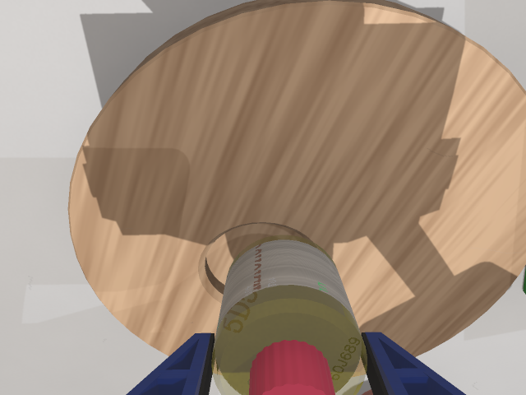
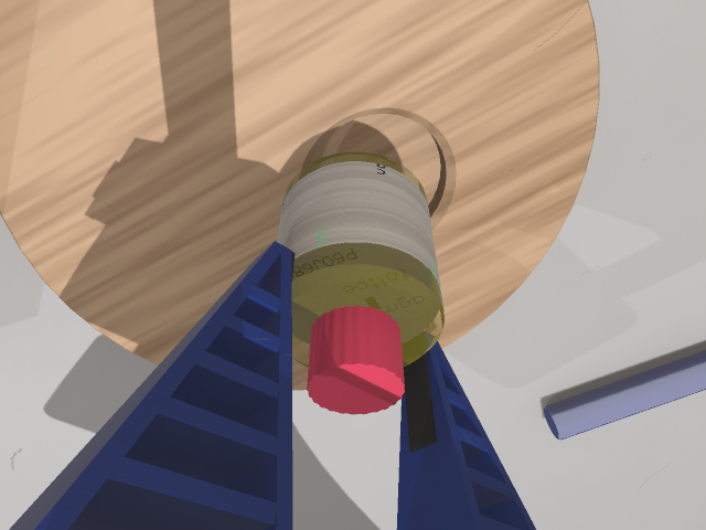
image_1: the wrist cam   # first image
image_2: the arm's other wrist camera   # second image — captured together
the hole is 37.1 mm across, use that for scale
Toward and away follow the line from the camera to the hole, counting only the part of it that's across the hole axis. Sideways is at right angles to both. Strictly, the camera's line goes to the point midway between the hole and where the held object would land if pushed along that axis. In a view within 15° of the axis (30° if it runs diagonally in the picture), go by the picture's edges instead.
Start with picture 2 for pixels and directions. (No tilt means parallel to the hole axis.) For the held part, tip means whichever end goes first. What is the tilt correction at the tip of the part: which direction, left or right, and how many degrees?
Left, 14°
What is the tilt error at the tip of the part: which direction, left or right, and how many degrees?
Right, 14°
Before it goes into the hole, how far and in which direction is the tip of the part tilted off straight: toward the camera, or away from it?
9° toward the camera
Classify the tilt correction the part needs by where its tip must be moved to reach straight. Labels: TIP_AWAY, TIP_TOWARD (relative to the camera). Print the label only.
TIP_AWAY
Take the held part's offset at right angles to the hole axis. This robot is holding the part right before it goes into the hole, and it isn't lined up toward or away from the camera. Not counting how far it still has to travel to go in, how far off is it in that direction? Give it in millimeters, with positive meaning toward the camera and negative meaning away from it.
+3.6 mm
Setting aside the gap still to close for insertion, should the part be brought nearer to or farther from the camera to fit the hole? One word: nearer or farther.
farther
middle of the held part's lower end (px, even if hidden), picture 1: (282,284)
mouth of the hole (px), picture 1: (260,271)
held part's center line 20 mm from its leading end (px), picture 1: (285,324)
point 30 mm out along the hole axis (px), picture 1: (263,352)
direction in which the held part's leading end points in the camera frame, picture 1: [0.01, -0.30, 0.95]
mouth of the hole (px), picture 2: (378,188)
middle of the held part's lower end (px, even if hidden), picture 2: (355,207)
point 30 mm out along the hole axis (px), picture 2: (409,248)
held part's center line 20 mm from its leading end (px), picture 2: (355,269)
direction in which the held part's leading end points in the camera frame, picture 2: [0.00, -0.72, 0.69]
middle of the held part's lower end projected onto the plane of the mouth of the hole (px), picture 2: (347,189)
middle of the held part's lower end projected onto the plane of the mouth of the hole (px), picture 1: (280,260)
